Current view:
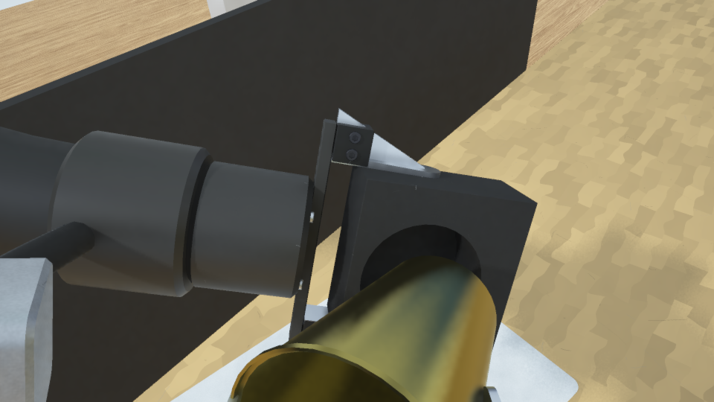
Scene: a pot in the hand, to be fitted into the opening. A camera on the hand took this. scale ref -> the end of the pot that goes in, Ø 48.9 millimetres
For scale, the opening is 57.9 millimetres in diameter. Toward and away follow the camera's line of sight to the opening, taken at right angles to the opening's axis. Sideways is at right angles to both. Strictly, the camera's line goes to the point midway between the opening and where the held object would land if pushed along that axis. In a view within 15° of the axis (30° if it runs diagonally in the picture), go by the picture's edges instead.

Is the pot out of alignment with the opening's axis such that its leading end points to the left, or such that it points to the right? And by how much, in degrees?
30.9° right
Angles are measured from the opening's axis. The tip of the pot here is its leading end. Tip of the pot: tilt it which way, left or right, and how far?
30.9° to the left
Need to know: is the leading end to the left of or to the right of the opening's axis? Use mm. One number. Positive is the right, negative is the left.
-0.1
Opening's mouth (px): (421, 283)
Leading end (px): (436, 309)
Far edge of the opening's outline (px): (447, 327)
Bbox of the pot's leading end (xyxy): [383, 255, 496, 360]
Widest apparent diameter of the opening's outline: 125 px
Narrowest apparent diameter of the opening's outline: 108 px
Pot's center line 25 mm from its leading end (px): (415, 342)
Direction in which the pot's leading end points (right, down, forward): [0.45, -0.31, 0.84]
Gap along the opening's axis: 24.1 mm
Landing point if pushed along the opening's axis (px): (421, 283)
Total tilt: 35.3°
